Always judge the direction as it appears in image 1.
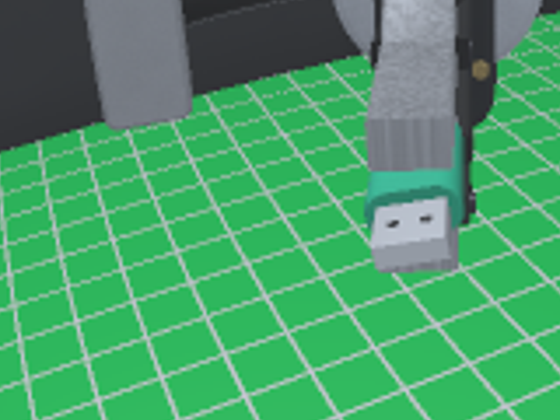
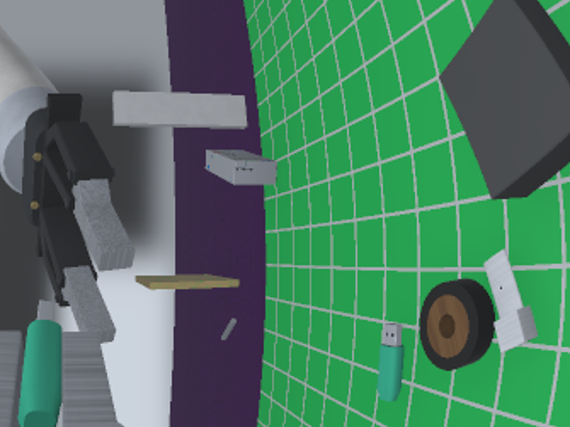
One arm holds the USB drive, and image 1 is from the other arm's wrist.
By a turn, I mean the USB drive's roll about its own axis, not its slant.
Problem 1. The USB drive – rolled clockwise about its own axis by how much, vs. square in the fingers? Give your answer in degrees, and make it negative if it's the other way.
-8
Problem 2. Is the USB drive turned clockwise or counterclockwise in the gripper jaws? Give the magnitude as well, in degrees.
8° counterclockwise
